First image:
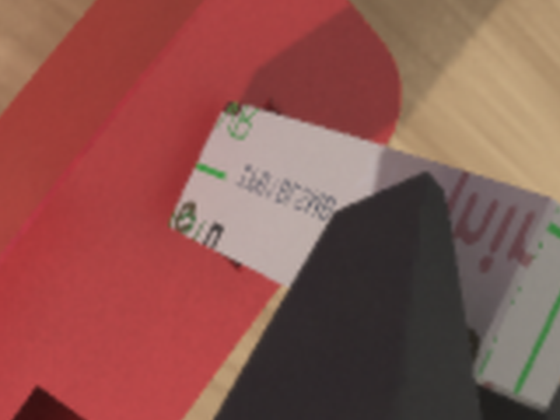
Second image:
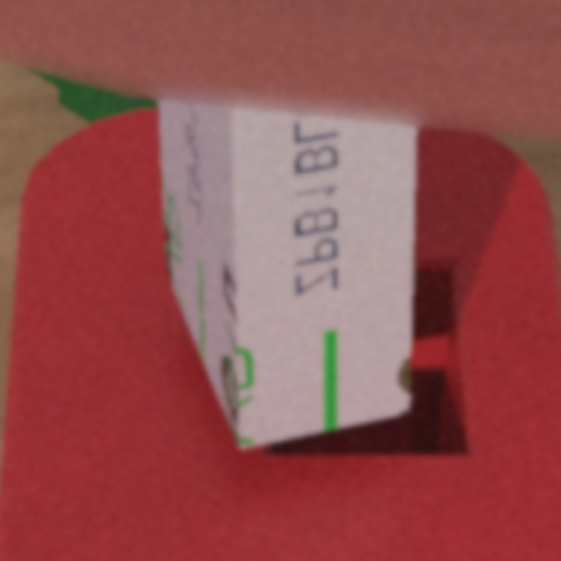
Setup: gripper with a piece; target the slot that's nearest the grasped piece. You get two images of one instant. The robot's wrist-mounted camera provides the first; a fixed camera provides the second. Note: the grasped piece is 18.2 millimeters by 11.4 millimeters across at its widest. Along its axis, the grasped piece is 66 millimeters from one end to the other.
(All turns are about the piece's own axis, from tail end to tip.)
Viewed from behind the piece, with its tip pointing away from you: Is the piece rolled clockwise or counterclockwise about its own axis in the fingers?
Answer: Counterclockwise
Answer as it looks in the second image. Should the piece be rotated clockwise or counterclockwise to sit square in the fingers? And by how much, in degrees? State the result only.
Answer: 15° clockwise
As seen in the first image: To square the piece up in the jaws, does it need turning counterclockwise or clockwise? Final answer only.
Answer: Clockwise
